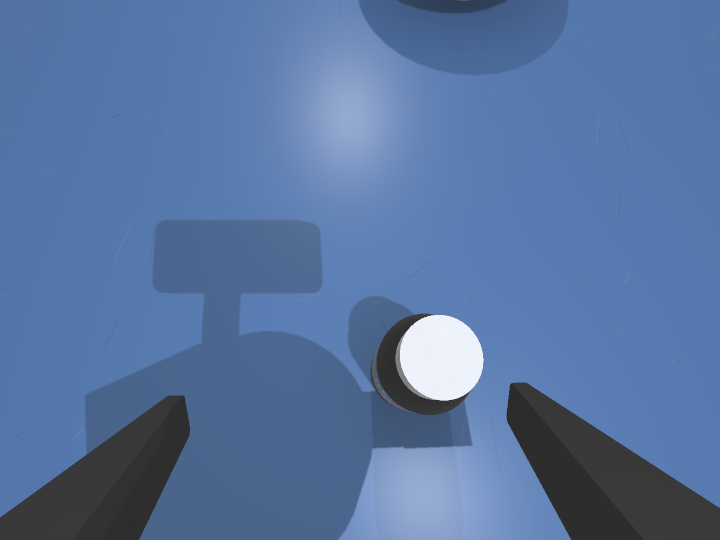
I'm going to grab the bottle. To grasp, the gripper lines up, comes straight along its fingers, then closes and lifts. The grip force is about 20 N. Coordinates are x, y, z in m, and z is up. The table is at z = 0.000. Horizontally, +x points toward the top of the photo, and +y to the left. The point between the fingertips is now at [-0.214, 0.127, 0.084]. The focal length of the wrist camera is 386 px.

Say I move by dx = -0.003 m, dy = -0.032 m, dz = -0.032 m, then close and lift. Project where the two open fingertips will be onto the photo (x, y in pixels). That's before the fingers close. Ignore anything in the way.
[300, 418] and [555, 407]

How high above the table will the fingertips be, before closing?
0.052 m

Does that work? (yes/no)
no

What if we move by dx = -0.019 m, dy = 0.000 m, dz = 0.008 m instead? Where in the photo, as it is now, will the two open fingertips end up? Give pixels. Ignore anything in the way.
[166, 486] and [526, 469]

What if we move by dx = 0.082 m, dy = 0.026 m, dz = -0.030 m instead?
[180, 216] and [405, 211]
